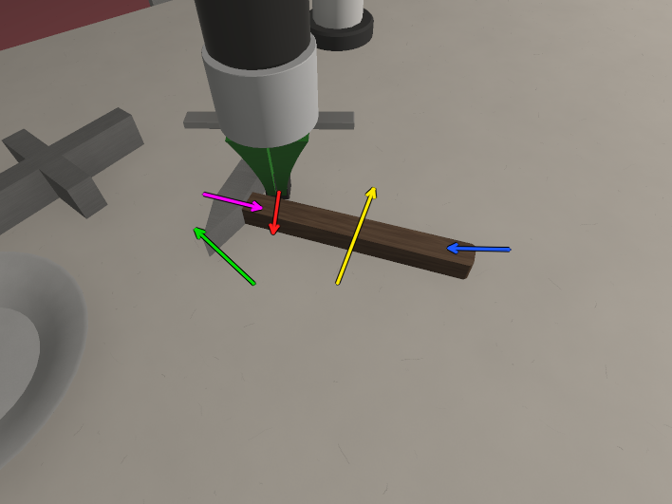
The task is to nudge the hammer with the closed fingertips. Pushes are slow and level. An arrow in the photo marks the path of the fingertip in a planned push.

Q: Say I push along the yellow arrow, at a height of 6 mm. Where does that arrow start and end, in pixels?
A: From (337, 283) to (373, 189)

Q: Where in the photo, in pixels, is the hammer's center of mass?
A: (250, 203)

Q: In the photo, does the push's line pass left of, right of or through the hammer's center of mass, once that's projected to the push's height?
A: Right of it

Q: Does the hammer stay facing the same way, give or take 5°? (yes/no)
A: no
